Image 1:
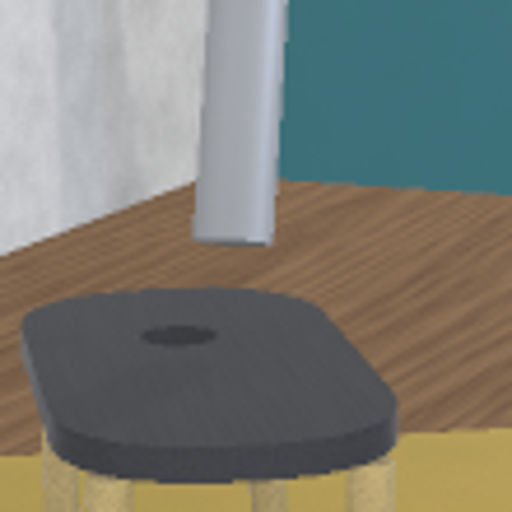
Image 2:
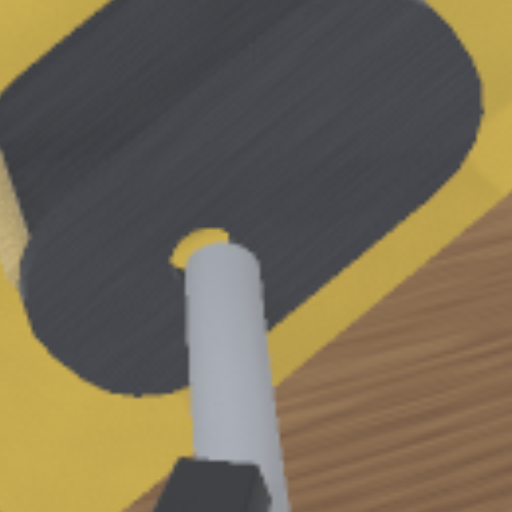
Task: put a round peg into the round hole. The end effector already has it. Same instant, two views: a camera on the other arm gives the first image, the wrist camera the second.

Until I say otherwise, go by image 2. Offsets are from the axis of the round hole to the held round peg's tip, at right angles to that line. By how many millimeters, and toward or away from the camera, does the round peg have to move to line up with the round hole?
7.1 mm away from the camera.
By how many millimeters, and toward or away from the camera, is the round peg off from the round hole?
7.1 mm toward the camera.
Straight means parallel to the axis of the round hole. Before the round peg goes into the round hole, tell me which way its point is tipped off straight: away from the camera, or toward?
Away
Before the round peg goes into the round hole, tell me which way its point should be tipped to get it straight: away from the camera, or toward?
Toward
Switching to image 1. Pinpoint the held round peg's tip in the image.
[232, 243]
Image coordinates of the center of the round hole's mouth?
[178, 336]
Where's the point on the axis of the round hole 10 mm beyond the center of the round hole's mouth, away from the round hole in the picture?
[176, 258]
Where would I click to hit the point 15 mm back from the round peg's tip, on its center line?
[240, 123]
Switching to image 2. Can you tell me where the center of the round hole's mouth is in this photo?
[204, 257]
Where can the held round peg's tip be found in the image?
[222, 271]
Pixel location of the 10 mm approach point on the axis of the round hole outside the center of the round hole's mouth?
[228, 300]
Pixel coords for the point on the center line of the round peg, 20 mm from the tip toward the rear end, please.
[231, 382]
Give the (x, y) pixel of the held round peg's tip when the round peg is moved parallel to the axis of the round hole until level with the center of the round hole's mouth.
[193, 218]
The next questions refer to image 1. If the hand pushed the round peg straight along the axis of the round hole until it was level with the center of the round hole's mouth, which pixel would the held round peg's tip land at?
[234, 338]
